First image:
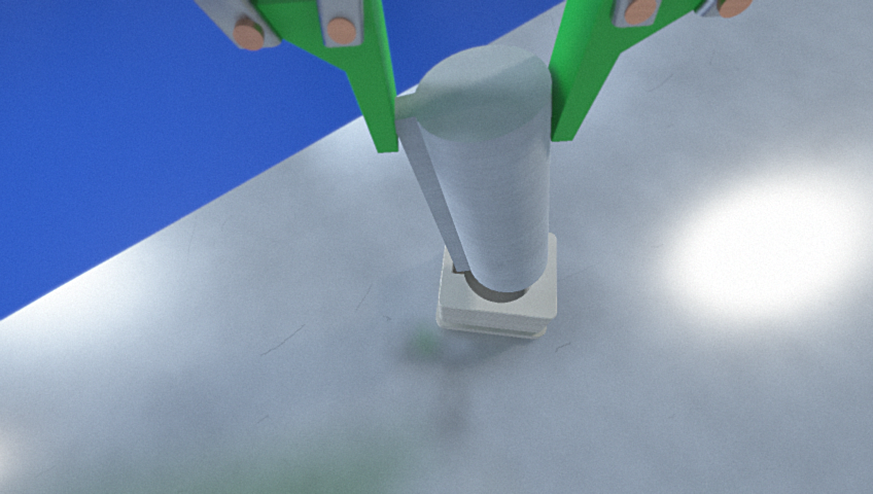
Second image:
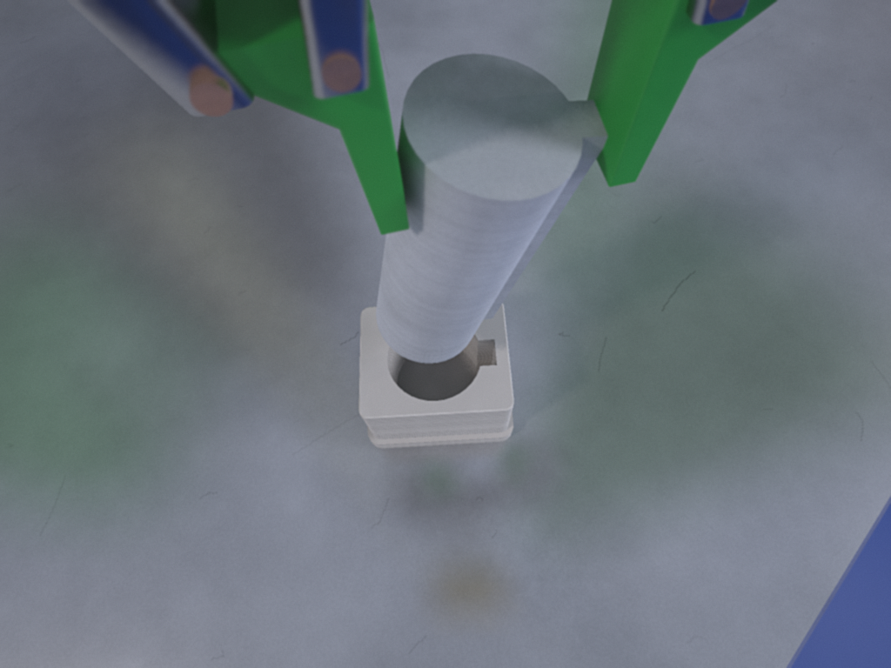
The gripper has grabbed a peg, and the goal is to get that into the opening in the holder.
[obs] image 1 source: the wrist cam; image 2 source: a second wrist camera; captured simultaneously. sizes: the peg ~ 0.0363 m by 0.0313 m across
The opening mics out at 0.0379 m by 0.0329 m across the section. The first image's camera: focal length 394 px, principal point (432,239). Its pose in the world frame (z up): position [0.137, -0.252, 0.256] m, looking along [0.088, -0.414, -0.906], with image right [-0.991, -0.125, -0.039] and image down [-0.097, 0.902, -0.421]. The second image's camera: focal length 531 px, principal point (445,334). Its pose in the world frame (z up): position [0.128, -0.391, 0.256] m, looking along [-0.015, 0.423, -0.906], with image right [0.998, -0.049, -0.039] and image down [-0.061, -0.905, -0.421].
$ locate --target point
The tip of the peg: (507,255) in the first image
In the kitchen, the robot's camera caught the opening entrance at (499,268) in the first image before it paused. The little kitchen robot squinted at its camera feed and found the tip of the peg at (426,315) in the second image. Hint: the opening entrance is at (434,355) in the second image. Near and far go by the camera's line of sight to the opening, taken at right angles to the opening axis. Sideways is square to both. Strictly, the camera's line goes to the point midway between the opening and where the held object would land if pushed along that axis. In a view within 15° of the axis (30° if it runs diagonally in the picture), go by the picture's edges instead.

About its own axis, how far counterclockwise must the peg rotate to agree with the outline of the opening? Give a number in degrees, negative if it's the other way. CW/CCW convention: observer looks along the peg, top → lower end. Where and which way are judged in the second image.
-10
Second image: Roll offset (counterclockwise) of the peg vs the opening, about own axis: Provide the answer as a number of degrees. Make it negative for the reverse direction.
+10
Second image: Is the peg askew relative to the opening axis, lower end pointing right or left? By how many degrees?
left, 12 deg
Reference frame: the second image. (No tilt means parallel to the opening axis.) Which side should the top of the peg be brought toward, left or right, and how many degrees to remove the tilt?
Left, 12°
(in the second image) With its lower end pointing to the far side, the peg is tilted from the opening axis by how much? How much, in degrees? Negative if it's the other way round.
+5
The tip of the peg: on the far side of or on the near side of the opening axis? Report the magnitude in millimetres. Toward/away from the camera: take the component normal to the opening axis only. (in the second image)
far side, 3.8 mm
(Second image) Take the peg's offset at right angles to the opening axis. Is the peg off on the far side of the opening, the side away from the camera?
Yes
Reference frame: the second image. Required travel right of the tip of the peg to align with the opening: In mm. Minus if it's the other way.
+0.3
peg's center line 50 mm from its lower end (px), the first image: (494,178)
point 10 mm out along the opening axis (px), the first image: (501,259)
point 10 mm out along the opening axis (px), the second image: (432,344)
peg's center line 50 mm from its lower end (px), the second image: (458,226)
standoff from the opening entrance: 23.7 mm
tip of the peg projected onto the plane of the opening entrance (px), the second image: (431,345)
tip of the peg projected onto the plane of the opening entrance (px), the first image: (500,275)
